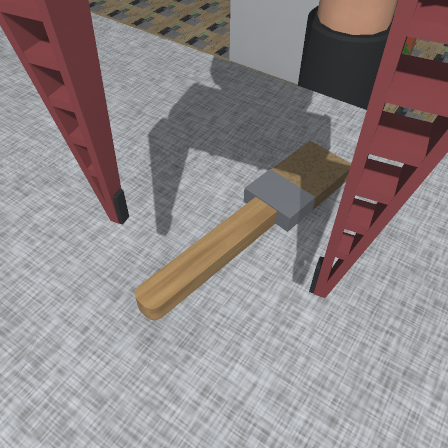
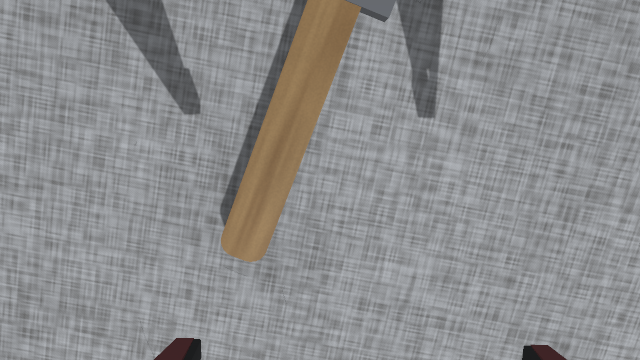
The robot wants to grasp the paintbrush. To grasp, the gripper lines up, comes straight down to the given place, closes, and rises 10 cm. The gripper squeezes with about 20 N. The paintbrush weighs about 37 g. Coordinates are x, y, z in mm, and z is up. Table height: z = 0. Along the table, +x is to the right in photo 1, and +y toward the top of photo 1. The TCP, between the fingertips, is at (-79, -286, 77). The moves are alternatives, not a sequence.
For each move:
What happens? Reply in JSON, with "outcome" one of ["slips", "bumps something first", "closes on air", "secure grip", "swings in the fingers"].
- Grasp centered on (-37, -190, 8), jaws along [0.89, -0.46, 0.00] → {"outcome": "secure grip"}
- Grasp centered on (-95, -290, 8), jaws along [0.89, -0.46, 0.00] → {"outcome": "closes on air"}
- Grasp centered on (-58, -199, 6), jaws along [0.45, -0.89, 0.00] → {"outcome": "secure grip"}
